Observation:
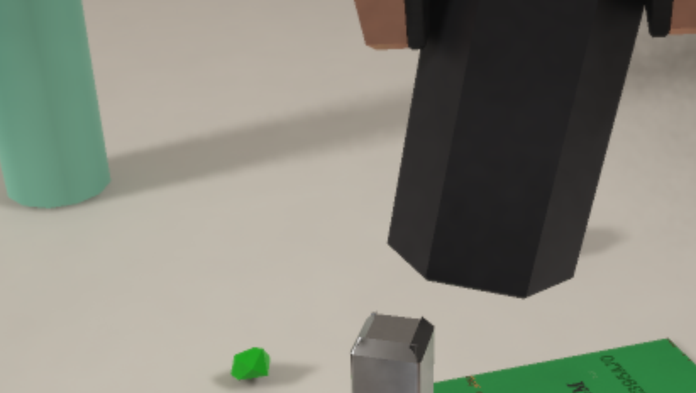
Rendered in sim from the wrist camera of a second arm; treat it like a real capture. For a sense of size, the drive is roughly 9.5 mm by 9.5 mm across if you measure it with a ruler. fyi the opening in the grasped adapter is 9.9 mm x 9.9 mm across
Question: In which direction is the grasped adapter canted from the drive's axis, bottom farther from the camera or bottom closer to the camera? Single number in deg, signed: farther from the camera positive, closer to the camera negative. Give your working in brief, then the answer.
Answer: If it were straight, the grasped adapter would be seen about 61° from end-on
It's seen about 71° from end-on
Its back end leans 71 - 61 = 10° farther from the camera, so its bottom points closer to the camera
=> -10

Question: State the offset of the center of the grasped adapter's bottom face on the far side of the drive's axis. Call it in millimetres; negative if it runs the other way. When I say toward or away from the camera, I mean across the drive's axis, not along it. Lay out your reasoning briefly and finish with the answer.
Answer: Bottom at [478, 262], drive at [392, 328]
Gap along the axis ≈ 10.9 mm
Pushed straight on, it lands at [474, 337]
Its miss has a component of 7.1 px closer to the camera
Scale that way ≈ 4.19 px/mm
Offset = 7.1 / 4.19 = 1.7 mm
=> -1.7

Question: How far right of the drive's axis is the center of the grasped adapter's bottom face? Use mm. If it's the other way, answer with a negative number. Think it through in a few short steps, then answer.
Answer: Bottom at [478, 262], drive at [392, 328]
Gap along the axis ≈ 10.9 mm
Pushed straight on, it lands at [474, 337]
Its miss has a component of 81.8 px right
Scale that way ≈ 7.78 px/mm
Offset = 81.8 / 7.78 = 10.5 mm
=> 10.5

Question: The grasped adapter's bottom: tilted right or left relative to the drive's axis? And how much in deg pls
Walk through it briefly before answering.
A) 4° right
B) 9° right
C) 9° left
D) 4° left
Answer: Bottom at [478, 262]
20 mm back along its center line: [513, 98]
If it were straight, that would be at [486, 104]
The difference has a component of 29.2 px right
At about 9.11 px/mm, that's 29.2 / 9.11 = 3.2 mm
Its back end leans asin(3.2 / 20) = 9° that way, so its bottom points left
=> C

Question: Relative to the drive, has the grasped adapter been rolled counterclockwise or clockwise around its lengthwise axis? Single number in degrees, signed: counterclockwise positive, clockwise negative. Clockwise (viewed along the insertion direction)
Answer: 6

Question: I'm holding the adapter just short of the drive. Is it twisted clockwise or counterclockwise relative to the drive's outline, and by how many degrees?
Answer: Counterclockwise, 6 degrees.

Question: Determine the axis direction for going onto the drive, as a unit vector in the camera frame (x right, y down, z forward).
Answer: [0.07, 0.84, 0.54]

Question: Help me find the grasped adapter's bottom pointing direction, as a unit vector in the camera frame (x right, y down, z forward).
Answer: [-0.11, 0.90, 0.42]

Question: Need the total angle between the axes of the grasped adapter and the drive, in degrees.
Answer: 13
